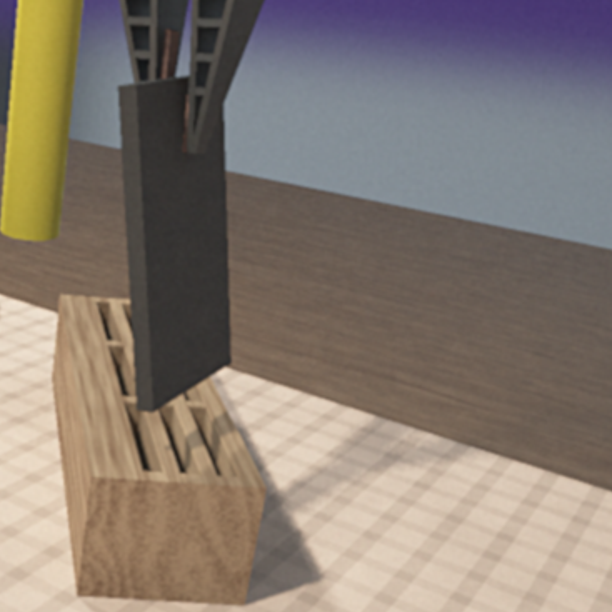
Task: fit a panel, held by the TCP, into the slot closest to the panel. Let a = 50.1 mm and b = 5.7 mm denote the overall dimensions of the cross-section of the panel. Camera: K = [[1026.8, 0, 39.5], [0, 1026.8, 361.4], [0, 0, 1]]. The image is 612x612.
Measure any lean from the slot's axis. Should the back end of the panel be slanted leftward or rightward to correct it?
It should be slanted rightward.
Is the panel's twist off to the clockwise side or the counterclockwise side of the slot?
clockwise
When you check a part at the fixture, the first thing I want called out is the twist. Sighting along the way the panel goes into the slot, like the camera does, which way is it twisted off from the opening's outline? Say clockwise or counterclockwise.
clockwise
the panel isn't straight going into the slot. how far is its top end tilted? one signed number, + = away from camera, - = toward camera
+2°
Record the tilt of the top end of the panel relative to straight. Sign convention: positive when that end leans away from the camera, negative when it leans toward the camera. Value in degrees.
2°
